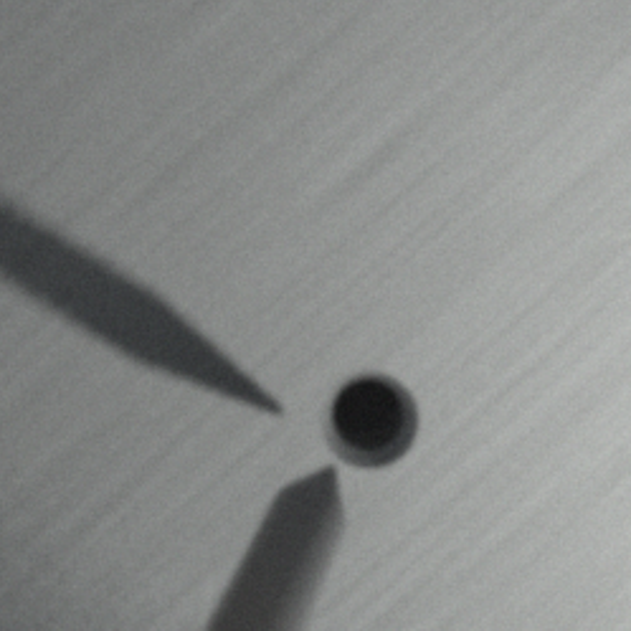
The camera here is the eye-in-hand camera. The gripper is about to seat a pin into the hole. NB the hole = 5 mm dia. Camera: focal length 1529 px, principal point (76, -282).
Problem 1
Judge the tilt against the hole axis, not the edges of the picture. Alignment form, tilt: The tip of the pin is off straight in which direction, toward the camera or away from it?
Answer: The tip is off straight by 8.9° away from the camera.
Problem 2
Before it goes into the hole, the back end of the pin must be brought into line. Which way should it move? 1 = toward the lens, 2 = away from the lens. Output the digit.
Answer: 2
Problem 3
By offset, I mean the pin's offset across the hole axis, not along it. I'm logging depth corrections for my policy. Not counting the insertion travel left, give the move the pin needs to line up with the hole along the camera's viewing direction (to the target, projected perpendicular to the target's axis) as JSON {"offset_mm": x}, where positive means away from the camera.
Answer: {"offset_mm": -0.8}
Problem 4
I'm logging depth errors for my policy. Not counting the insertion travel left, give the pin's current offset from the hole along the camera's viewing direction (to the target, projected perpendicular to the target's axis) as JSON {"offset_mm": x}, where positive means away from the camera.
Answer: {"offset_mm": 0.8}
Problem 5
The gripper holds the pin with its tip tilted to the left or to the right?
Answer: The tip is tilted to the right.
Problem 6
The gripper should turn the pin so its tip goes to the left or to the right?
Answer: So the tip goes to the left.
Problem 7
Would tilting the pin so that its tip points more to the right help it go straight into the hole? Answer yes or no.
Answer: no
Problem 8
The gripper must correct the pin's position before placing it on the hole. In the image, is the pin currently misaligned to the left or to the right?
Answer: To the left
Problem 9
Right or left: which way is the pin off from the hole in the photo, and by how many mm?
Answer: Left, 3.4 mm
